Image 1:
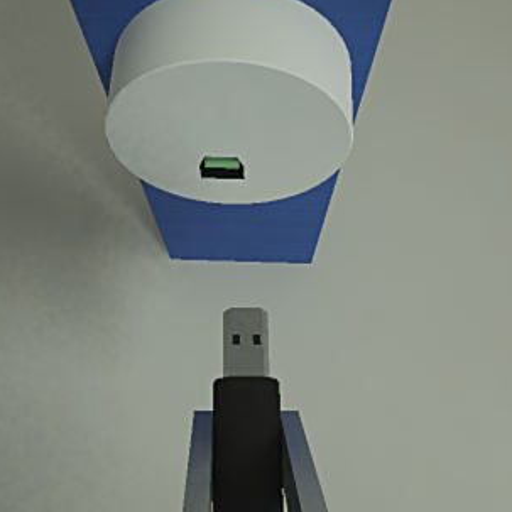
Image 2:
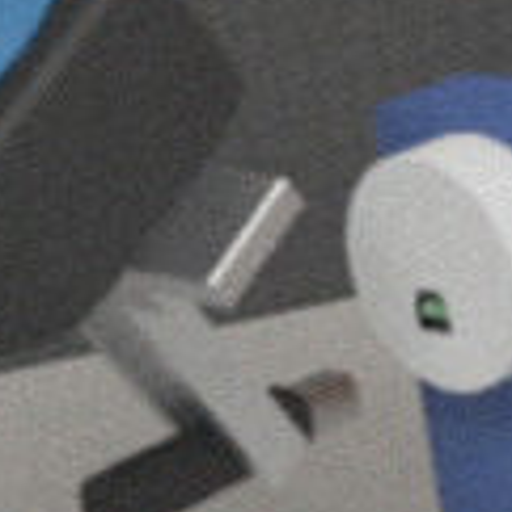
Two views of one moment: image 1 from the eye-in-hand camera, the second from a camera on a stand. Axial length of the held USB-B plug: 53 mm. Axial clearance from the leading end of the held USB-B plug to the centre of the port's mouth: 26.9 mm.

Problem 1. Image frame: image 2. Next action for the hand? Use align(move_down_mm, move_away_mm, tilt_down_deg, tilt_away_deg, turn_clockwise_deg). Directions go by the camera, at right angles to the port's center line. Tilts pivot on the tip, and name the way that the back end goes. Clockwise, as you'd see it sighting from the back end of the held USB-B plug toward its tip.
align(-6.0, 3.3, -2, 3, -3)
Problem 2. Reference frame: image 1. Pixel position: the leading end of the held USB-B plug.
[245, 312]
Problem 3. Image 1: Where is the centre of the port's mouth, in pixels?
[221, 168]
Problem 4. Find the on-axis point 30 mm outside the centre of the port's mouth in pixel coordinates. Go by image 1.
[212, 322]
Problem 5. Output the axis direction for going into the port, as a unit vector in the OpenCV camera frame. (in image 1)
[0.05, -0.94, 0.32]
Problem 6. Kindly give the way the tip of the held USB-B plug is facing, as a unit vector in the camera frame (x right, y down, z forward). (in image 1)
[0.00, -0.95, 0.32]
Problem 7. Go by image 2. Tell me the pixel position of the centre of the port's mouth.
[432, 311]
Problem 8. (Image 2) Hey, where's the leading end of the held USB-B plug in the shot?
[342, 390]
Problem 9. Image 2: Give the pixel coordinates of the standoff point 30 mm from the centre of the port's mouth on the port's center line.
[302, 369]
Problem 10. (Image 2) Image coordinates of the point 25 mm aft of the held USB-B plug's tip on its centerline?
[233, 445]
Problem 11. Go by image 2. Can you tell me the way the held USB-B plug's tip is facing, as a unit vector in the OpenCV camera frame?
[0.64, -0.27, 0.71]
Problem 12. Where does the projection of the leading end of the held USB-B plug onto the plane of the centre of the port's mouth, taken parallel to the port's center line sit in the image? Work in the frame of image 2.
[457, 338]
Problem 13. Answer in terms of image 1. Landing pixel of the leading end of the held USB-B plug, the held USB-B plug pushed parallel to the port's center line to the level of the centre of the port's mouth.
[250, 180]
